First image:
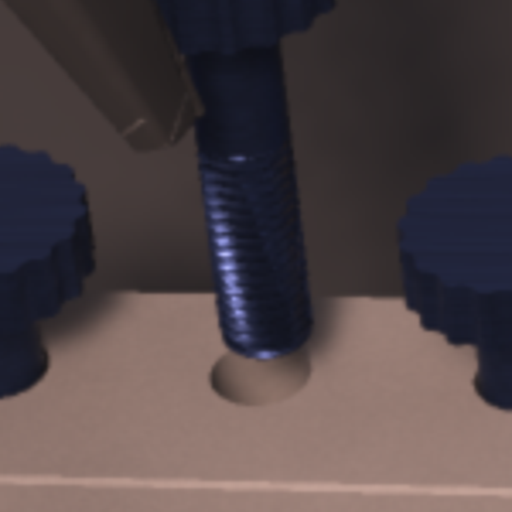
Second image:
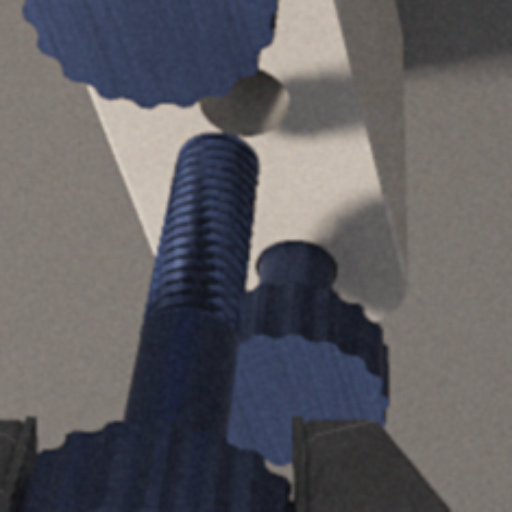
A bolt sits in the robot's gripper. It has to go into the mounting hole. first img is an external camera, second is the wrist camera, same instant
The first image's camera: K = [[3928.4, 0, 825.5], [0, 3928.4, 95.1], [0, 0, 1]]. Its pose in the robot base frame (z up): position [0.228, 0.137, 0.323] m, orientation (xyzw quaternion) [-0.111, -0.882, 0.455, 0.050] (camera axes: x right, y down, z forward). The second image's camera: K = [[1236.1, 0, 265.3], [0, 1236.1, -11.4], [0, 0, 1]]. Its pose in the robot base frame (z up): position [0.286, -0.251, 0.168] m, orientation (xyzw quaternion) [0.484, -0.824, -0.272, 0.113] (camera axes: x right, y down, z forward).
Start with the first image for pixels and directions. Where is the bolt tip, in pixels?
[267, 332]
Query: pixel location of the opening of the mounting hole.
[260, 373]
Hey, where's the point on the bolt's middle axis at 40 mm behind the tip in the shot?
[228, 19]
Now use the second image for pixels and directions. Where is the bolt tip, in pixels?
[218, 161]
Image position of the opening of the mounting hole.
[243, 101]
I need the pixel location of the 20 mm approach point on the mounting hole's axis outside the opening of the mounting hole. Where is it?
[226, 222]
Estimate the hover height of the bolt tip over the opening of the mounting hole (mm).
7.9 mm
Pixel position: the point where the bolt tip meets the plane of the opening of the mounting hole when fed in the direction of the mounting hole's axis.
[225, 117]
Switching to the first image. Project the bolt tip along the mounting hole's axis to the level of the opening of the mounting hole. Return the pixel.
[274, 390]
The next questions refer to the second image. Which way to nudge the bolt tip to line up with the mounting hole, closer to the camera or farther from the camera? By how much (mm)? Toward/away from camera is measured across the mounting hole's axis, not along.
closer, 2.8 mm
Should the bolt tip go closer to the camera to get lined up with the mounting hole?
yes
